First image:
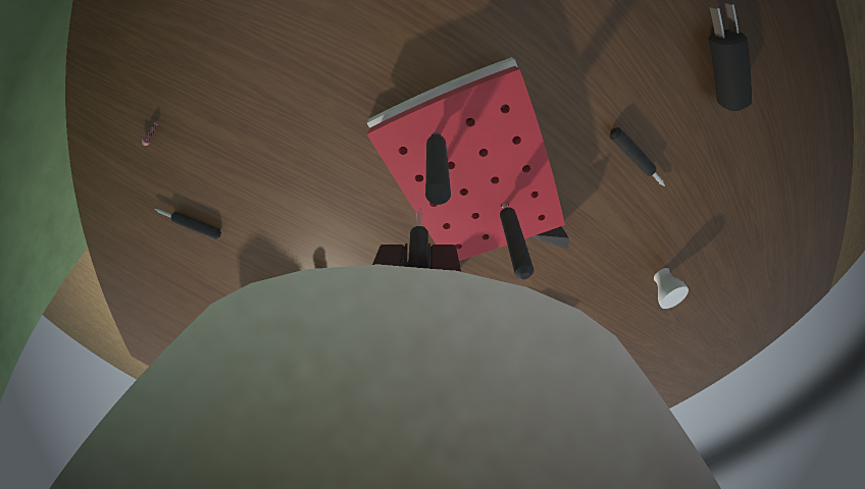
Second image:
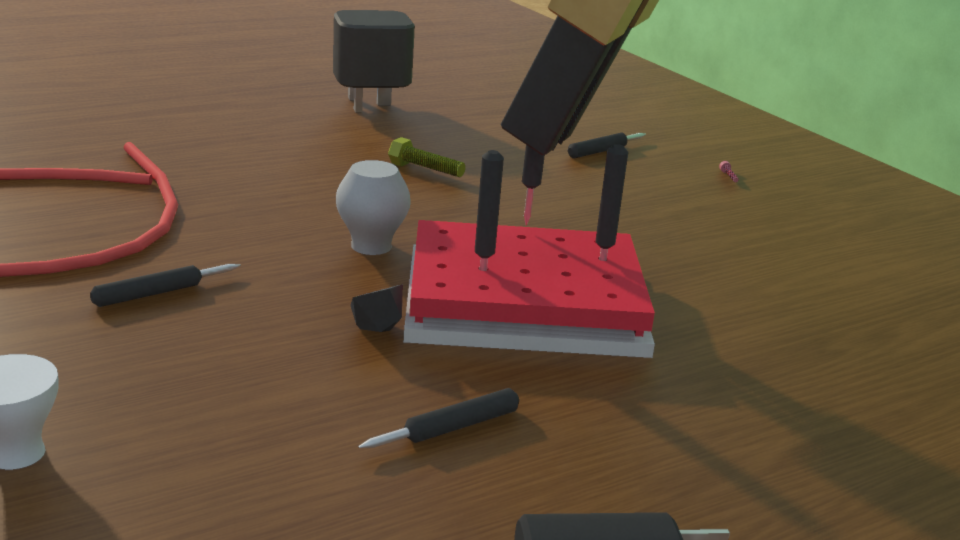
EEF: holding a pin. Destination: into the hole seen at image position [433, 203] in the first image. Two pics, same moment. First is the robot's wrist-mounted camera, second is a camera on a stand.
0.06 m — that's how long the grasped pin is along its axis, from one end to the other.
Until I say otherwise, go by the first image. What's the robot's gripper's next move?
Move the pin 6.5 mm right and 1.1 mm towards the camera. Then guide it straight in.
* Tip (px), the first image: (420, 208)
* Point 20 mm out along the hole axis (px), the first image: (434, 229)
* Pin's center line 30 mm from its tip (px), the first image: (418, 249)
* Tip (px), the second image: (526, 225)
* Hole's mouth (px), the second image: (521, 236)
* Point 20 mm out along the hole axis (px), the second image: (526, 191)
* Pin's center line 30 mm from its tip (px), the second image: (534, 157)
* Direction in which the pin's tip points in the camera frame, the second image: [-0.09, 0.89, 0.45]
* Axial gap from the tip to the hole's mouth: 2.5 mm
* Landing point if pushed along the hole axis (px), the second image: (525, 230)
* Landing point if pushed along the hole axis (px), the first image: (420, 205)
